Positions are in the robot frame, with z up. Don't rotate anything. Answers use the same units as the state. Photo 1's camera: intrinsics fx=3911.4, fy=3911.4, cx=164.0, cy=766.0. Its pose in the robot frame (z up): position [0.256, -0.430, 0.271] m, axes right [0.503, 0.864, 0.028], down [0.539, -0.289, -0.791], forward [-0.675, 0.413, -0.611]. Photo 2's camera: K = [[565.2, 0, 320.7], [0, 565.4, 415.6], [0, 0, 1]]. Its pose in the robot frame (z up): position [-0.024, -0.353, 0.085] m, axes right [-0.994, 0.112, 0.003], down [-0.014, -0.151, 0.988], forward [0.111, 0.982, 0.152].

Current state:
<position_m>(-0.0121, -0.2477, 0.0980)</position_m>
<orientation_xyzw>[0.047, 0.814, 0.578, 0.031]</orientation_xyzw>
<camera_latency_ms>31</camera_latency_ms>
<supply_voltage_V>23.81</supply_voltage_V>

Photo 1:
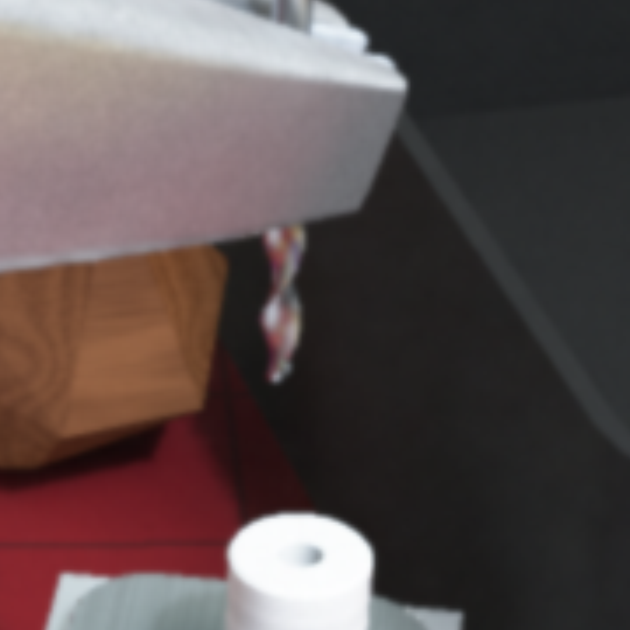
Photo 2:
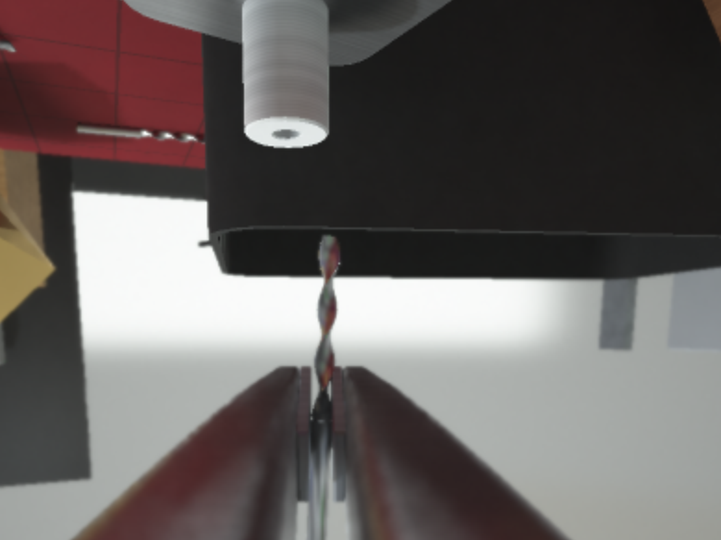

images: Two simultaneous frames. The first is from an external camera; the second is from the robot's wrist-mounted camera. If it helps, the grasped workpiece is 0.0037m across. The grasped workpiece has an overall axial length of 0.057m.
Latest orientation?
[0.047, 0.814, 0.578, 0.031]
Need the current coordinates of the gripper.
(-0.0121, -0.2477, 0.0980)
